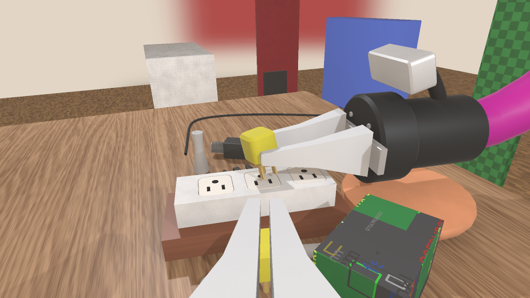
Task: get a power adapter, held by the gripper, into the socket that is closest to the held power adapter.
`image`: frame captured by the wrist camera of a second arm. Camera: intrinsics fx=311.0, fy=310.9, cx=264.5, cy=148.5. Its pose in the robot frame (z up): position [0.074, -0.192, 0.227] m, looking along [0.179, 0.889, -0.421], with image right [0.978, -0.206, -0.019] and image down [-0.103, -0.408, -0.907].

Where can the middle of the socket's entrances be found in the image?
(262, 179)
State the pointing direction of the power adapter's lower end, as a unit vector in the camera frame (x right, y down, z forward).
[0.22, 0.91, 0.35]
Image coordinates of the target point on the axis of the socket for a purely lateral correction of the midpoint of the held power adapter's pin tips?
(261, 177)
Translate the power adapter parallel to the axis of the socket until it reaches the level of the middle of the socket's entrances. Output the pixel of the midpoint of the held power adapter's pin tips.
(266, 176)
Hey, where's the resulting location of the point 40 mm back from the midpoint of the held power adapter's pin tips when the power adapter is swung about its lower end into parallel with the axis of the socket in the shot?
(265, 134)
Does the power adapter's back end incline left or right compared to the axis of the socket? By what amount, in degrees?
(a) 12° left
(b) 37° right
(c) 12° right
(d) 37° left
a
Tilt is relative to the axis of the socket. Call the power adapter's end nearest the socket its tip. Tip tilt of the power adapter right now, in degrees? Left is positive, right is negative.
-12°
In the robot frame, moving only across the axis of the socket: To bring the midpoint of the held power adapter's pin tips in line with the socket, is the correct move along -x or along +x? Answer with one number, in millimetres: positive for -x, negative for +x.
5.1
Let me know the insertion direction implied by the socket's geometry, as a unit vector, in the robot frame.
[0.00, 0.00, -1.00]
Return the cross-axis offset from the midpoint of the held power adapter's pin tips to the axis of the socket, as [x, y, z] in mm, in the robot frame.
[-5.1, -3.6, 0.0]
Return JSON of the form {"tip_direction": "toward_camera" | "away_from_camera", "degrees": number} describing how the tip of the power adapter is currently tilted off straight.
{"tip_direction": "toward_camera", "degrees": 4}
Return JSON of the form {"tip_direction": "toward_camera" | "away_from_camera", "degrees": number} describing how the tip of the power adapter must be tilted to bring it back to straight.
{"tip_direction": "away_from_camera", "degrees": 4}
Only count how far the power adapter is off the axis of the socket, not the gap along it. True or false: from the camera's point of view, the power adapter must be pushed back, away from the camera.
False
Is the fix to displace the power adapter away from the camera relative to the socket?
No
